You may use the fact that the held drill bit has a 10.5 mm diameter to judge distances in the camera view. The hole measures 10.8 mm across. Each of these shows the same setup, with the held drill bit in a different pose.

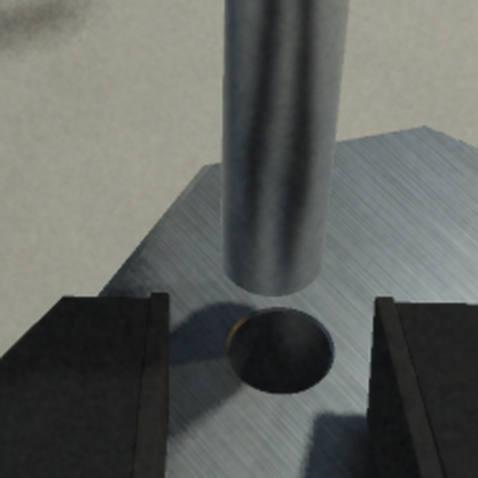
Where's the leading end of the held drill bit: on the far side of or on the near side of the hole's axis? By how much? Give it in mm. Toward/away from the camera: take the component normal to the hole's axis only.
5.0 mm to the far side
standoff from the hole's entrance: 8.1 mm

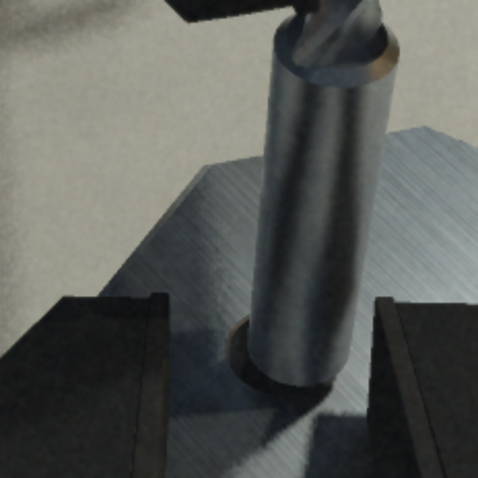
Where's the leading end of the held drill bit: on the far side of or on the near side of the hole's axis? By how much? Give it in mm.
1.5 mm to the near side
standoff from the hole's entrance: 1.9 mm

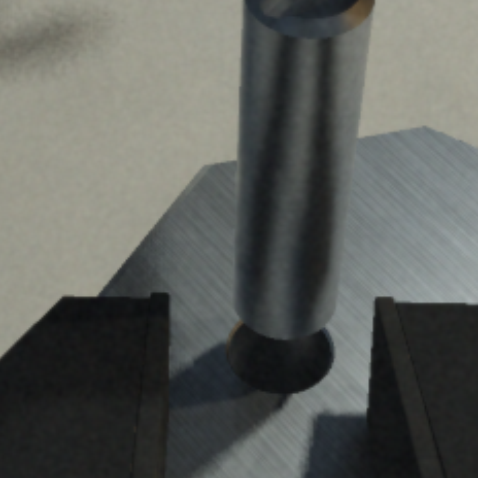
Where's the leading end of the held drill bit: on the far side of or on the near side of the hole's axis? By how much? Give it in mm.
0.0 mm
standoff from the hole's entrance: 7.8 mm

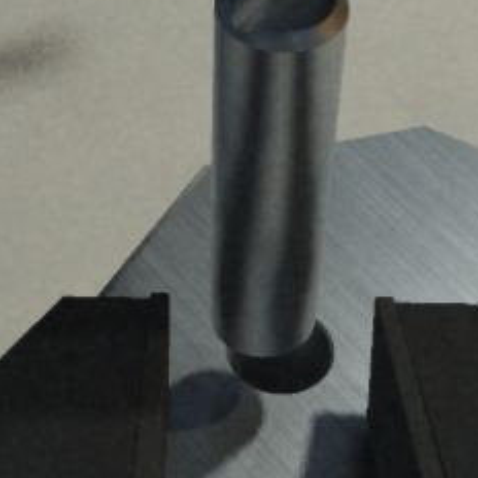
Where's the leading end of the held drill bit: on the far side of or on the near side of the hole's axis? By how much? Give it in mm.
3.4 mm to the near side
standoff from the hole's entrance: 9.3 mm

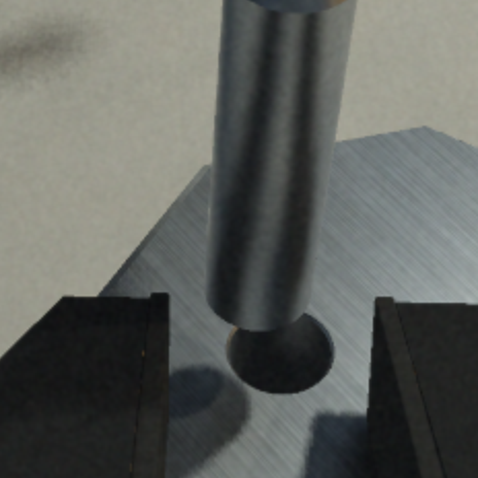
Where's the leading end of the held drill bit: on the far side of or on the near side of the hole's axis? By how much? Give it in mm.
2.1 mm to the near side
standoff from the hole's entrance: 11.5 mm

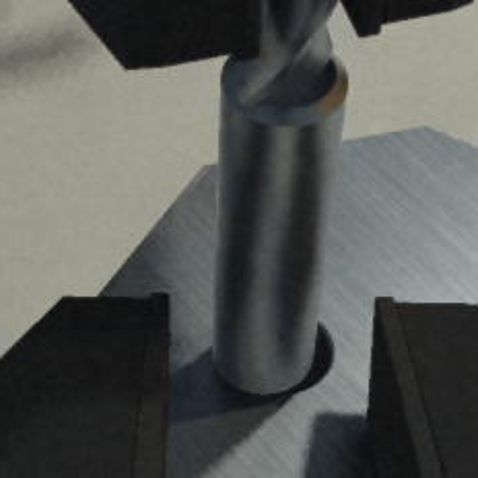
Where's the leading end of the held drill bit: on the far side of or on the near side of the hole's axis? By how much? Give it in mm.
1.9 mm to the near side
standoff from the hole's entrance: 1.0 mm

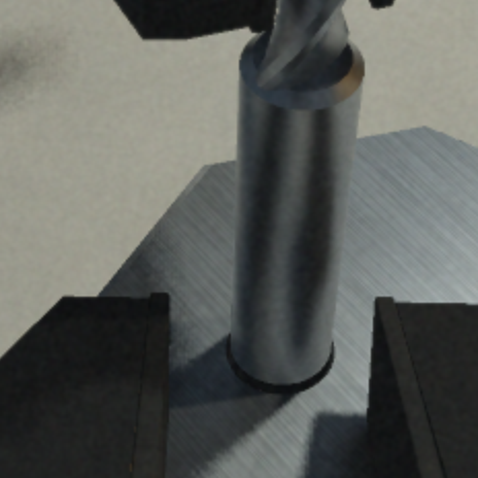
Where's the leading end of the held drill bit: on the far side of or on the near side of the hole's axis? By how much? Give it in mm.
0.0 mm
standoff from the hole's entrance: 0.2 mm
